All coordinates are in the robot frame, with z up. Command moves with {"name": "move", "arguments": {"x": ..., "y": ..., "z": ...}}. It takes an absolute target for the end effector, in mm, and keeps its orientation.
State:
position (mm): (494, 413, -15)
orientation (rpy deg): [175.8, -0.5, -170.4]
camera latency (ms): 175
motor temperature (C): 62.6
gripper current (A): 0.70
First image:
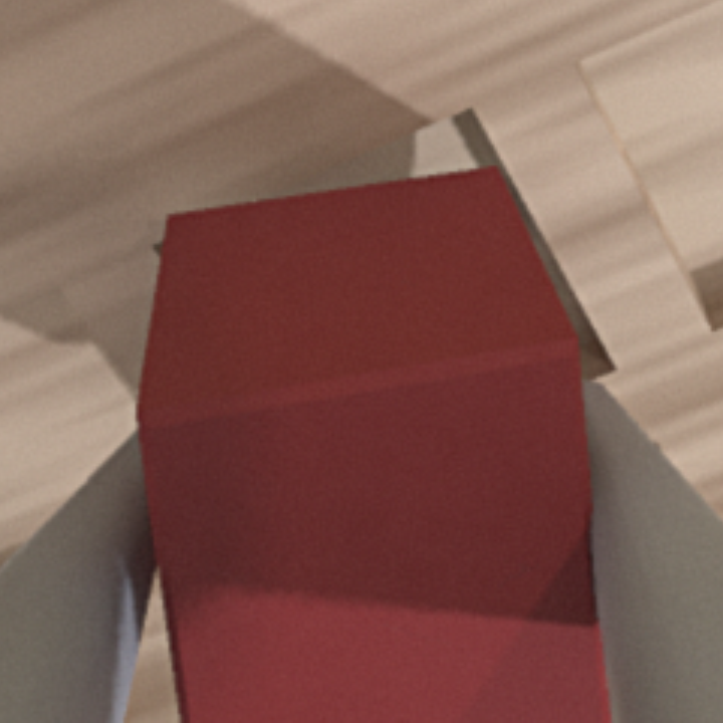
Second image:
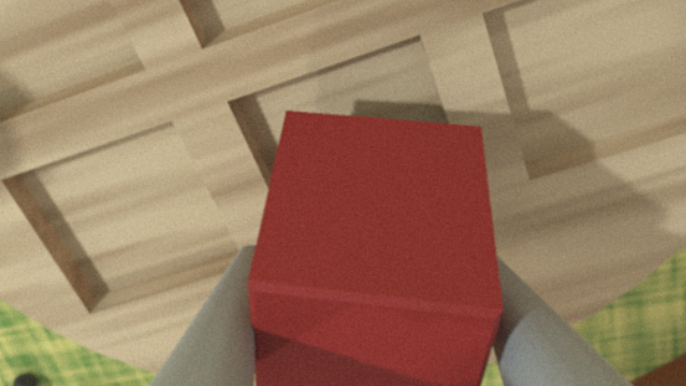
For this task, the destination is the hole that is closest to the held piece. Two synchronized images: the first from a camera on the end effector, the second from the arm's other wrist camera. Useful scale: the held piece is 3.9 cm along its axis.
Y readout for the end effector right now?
413
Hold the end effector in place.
{"name": "move", "arguments": {"x": 494, "y": 413, "z": -15}}
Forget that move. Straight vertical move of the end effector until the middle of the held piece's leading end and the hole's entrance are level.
{"name": "move", "arguments": {"x": 494, "y": 413, "z": -22}}
